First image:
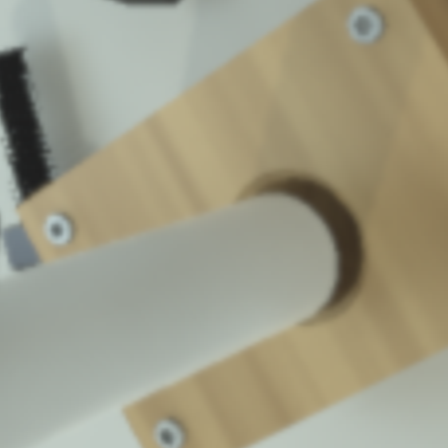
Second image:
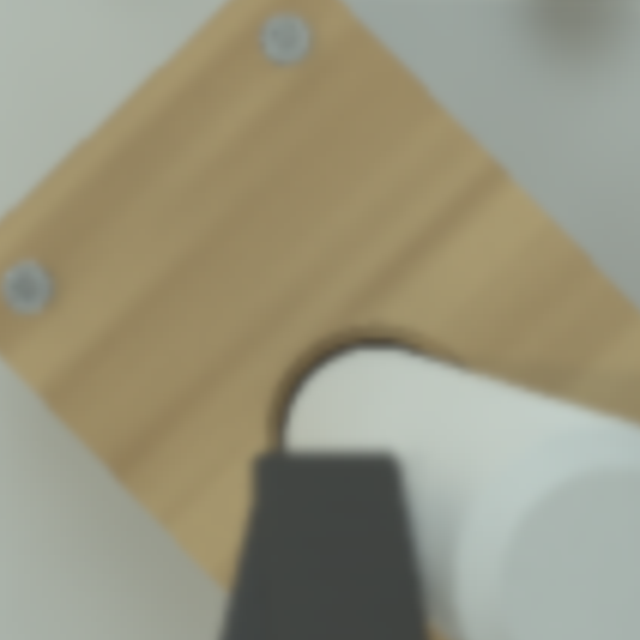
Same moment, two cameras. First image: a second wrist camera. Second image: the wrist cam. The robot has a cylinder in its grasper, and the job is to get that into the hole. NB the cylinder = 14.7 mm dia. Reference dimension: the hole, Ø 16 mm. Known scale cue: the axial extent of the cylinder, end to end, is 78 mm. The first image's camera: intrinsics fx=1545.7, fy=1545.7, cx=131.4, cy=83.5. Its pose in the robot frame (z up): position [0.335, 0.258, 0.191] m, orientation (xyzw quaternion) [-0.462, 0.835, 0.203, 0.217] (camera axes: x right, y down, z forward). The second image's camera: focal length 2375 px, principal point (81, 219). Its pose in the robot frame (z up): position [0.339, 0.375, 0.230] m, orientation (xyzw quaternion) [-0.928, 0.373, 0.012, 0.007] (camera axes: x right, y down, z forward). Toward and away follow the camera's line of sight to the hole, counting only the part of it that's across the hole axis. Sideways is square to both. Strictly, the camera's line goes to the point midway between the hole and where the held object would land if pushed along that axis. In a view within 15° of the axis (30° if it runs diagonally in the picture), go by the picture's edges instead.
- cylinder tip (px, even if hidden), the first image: (284, 255)
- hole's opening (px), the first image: (294, 247)
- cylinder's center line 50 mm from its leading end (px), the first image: (16, 361)
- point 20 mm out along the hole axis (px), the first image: (205, 291)
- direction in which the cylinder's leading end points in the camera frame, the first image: [0.55, -0.09, 0.83]
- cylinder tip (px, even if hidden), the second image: (375, 440)
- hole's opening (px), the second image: (378, 437)
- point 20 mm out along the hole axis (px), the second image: (405, 461)
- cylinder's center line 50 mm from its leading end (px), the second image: (500, 514)
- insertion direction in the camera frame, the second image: [0.03, 0.00, 1.00]
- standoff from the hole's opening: 2 mm
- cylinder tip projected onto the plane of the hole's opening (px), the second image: (373, 437)
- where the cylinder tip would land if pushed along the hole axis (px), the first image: (294, 251)
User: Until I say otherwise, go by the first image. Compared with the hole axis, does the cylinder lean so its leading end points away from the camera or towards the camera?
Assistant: away
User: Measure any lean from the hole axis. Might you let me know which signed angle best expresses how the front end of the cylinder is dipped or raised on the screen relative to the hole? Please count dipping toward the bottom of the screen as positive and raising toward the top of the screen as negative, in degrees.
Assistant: +2°
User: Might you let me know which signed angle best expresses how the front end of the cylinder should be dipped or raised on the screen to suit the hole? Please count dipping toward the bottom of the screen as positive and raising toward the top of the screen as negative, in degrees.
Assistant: -2°
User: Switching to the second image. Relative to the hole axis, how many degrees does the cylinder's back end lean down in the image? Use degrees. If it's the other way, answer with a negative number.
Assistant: 0
